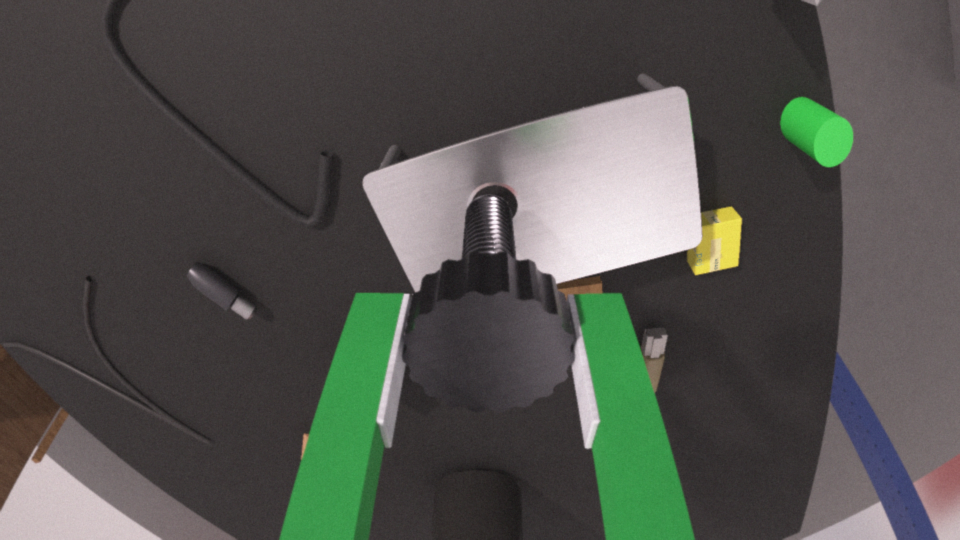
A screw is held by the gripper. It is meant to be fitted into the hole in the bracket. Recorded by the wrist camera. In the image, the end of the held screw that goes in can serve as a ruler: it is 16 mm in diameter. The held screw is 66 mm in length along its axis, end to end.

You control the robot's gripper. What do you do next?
Shift the screw 2 mm right and 4 mm to the far side. Then guide it straight in.

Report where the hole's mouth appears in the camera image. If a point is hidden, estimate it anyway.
(494, 207)

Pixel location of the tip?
(488, 214)

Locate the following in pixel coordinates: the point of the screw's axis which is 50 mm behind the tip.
(488, 312)

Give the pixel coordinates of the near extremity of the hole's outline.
(494, 186)

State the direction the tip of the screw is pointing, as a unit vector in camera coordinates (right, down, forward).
[0.02, -0.58, 0.82]

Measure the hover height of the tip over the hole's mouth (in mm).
14 mm

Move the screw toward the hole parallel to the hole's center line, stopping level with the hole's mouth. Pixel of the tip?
(488, 196)
